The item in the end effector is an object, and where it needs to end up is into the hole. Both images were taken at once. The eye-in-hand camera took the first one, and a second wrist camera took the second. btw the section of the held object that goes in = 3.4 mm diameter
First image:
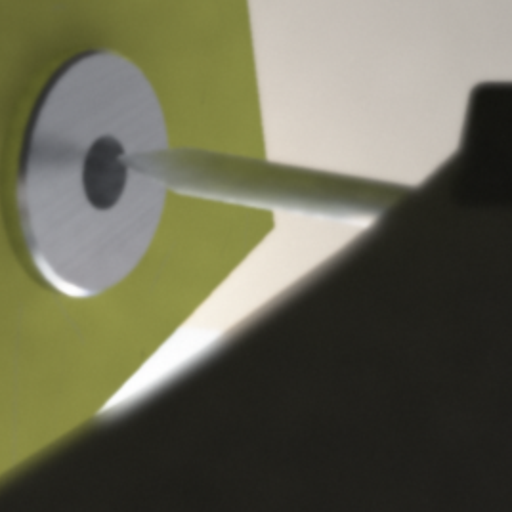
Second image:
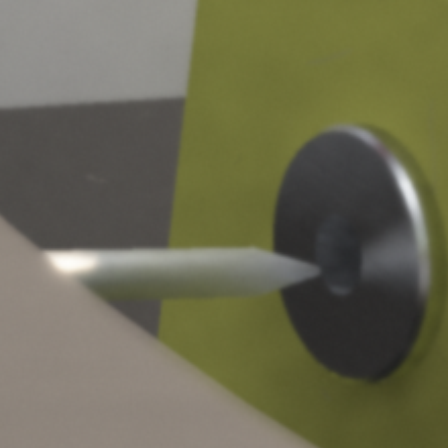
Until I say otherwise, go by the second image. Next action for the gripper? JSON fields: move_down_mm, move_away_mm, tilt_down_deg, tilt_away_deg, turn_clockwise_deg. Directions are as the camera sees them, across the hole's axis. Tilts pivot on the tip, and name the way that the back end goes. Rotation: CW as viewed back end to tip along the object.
{"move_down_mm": -1.0, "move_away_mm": -0.6, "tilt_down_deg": 3, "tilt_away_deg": 4, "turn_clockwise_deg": 0}
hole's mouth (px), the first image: (105, 172)
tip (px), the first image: (119, 158)
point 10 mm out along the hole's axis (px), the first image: (232, 182)
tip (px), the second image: (318, 270)
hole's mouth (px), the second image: (337, 254)
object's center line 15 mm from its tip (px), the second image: (121, 275)
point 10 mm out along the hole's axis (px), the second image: (204, 266)
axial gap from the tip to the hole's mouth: 1.3 mm
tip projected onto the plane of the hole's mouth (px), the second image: (334, 269)
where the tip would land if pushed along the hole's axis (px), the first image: (103, 157)
